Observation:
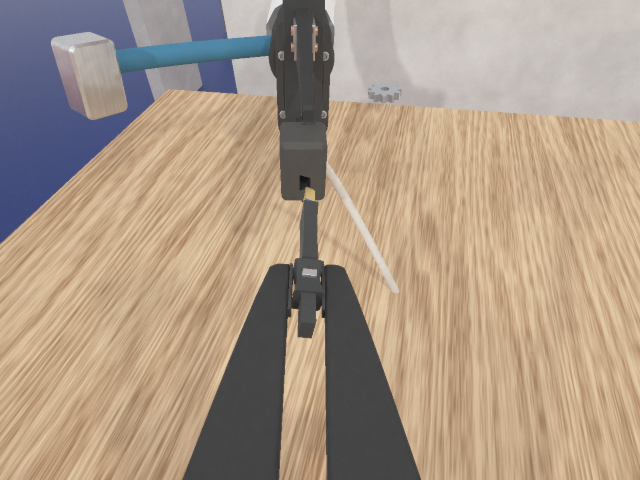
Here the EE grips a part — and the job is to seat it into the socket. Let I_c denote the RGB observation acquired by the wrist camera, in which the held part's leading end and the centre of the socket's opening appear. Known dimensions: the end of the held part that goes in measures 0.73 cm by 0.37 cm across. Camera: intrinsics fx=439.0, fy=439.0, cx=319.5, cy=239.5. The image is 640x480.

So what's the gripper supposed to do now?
Swing the part's rear end 2 degrees to the right, pivoting on its tip. Roll it 7 degrees anticlockwise, as seen from its rear end. Shift the part 1.6 mm to the left and 5.9 mm further from the camera. Then slide it straight in.
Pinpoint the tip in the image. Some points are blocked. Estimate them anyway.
[309, 192]
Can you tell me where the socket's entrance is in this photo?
[304, 182]
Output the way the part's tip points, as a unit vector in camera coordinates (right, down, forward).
[0.00, -0.74, 0.67]
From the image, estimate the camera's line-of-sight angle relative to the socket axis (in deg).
40
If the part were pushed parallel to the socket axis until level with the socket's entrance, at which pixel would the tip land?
[308, 171]
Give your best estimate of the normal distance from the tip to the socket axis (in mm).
6.1
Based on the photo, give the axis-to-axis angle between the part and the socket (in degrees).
2
